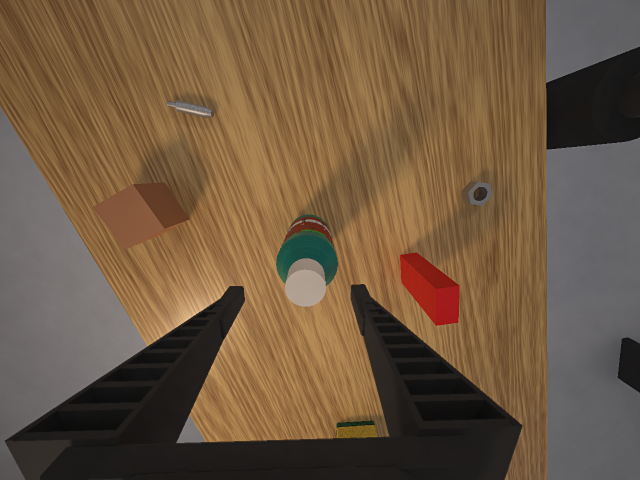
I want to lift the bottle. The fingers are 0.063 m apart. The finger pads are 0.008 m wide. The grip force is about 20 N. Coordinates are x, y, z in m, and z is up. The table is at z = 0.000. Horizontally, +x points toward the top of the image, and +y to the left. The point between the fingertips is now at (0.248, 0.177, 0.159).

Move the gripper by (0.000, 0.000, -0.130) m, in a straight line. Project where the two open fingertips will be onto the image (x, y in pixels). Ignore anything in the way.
(277, 235) and (333, 235)

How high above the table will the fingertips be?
0.028 m

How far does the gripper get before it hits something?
About 0.105 m
